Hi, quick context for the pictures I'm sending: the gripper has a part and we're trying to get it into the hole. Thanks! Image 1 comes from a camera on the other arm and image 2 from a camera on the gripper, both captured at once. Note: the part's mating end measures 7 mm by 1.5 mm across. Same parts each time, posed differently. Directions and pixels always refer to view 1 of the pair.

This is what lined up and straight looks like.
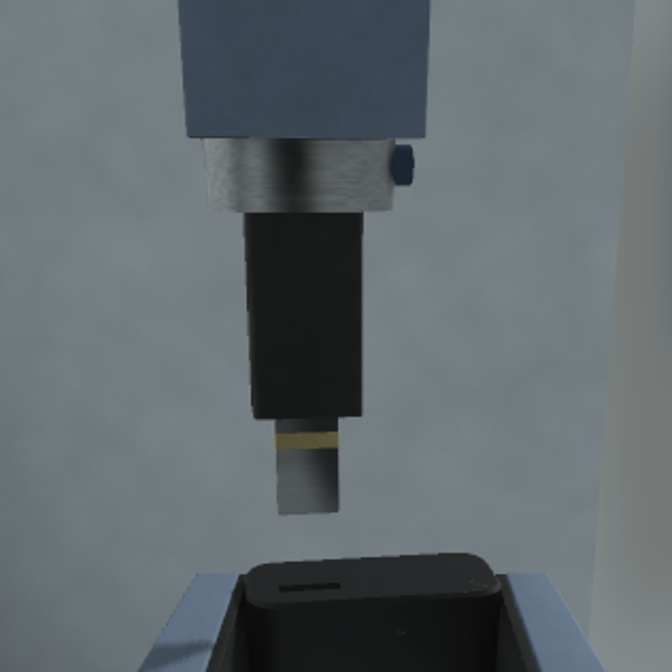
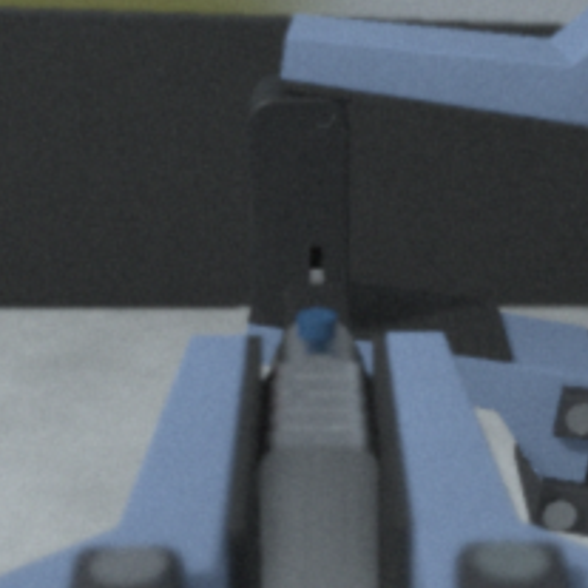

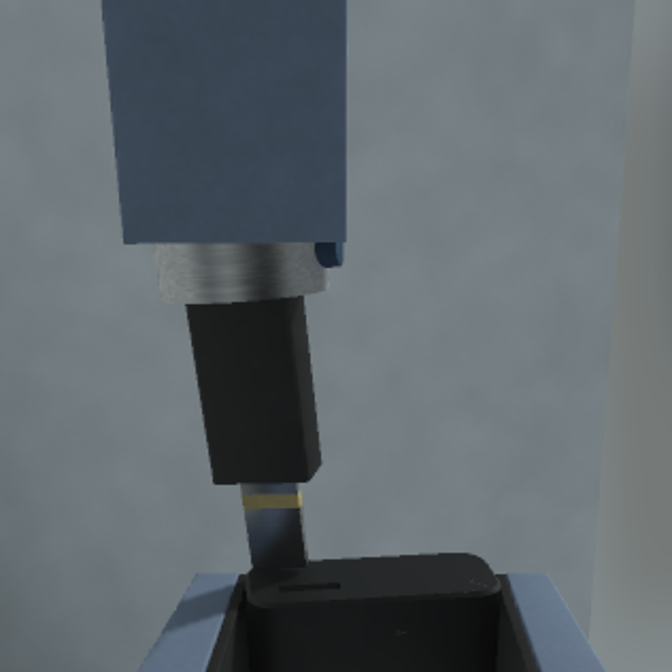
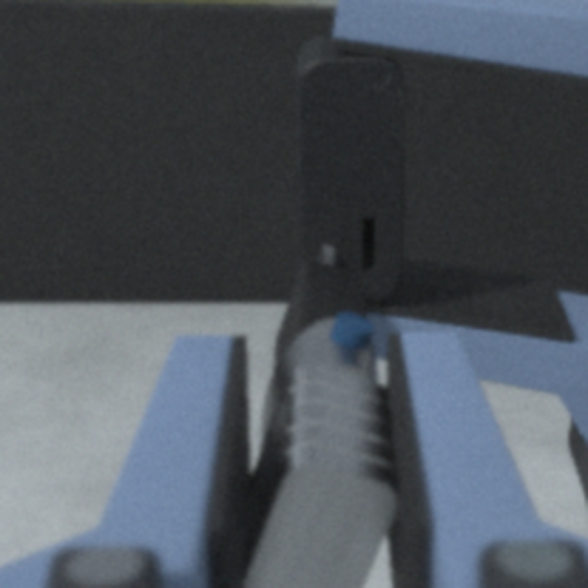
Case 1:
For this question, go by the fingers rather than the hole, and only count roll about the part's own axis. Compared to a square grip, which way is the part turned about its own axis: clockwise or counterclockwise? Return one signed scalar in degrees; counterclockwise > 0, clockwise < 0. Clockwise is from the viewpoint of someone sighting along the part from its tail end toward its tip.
-19
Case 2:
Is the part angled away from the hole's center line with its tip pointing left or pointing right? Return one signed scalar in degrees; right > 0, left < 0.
5
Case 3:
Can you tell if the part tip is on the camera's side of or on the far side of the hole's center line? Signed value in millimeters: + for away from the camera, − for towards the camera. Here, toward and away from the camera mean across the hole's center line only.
5.9
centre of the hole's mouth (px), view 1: [309, 587]

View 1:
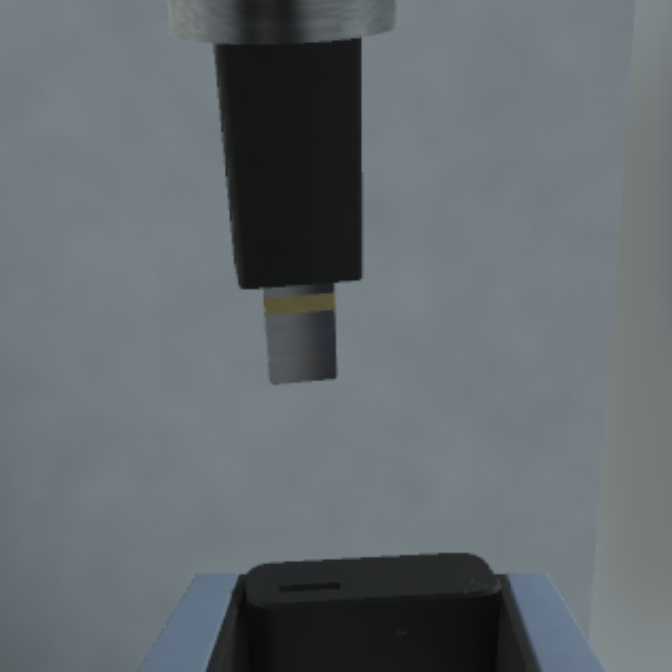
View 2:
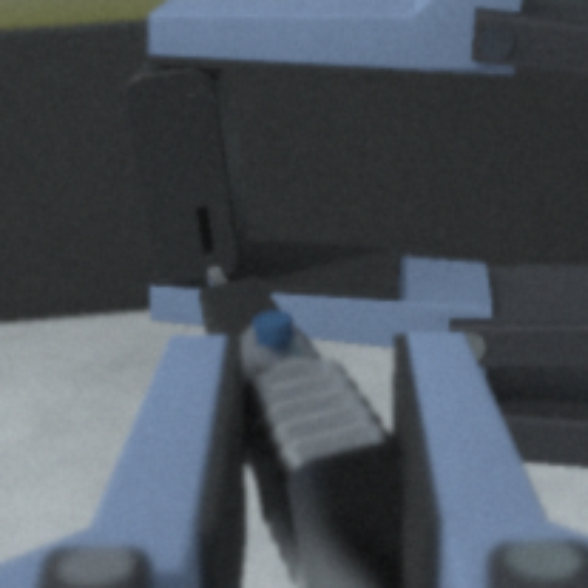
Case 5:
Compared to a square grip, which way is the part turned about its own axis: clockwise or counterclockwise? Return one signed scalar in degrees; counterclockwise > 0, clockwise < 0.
8
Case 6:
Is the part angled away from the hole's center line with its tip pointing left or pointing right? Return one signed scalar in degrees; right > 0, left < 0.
2
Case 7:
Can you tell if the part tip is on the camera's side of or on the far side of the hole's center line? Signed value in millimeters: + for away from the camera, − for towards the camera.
-4.4
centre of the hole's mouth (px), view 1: [309, 587]
